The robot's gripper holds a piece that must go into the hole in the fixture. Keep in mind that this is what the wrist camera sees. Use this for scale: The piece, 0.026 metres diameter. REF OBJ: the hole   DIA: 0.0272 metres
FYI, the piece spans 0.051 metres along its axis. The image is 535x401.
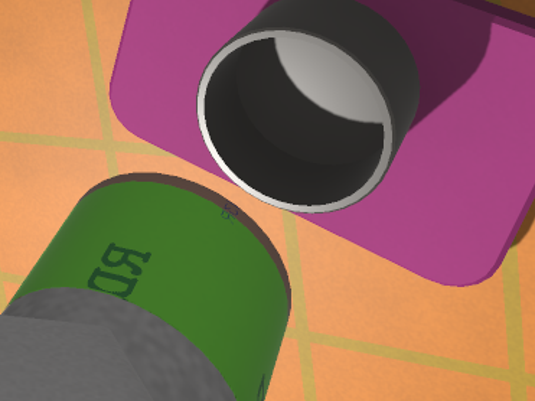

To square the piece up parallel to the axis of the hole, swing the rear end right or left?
Left
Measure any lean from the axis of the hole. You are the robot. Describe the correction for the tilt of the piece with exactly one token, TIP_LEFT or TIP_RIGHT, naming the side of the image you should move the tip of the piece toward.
TIP_RIGHT
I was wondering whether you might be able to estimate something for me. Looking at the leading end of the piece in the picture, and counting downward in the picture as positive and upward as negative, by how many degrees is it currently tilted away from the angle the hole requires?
-7°
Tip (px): x=174, y=269
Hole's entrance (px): x=289, y=122
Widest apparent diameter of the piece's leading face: 241 px
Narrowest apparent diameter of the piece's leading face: 168 px
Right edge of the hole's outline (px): x=383, y=146
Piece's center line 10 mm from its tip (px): x=144, y=331
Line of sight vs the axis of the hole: 29 deg
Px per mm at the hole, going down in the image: 6.0
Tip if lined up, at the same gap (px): x=174, y=270
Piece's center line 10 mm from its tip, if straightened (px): x=135, y=319
